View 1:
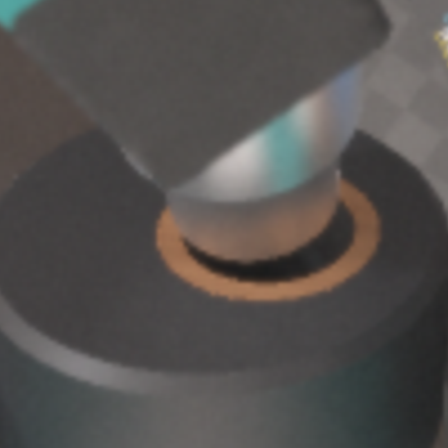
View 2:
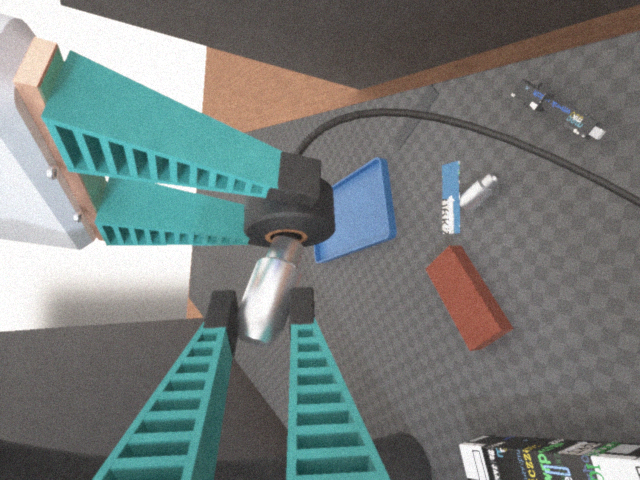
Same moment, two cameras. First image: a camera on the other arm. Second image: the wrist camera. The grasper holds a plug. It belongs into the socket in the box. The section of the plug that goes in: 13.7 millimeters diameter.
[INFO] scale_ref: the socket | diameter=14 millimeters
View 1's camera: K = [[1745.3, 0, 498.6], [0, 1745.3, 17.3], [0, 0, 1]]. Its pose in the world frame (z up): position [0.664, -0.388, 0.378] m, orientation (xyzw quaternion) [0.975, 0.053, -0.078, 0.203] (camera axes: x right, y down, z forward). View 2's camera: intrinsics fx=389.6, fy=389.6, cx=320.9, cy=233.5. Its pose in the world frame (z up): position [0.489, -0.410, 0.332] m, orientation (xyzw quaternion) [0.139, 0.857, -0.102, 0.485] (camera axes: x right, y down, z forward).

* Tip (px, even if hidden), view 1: [257, 202]
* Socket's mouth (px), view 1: [269, 229]
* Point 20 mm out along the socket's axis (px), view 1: [265, 15]
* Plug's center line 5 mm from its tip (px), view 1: [250, 166]
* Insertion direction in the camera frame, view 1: [-0.05, 0.86, 0.50]
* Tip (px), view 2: [289, 240]
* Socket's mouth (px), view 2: [286, 237]
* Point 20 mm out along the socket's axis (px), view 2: [286, 283]
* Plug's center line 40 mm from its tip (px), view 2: [257, 331]
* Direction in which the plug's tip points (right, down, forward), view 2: [0.27, -0.83, 0.49]
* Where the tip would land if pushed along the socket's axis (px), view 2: [289, 236]
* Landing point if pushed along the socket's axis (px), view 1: [257, 220]
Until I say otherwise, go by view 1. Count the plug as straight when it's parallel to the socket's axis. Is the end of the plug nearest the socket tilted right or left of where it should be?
right
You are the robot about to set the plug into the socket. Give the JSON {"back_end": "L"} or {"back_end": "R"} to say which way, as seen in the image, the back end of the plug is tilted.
{"back_end": "L"}
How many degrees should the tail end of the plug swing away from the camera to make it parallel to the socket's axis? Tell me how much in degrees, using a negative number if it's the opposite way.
19
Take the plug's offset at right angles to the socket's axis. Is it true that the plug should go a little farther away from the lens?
No
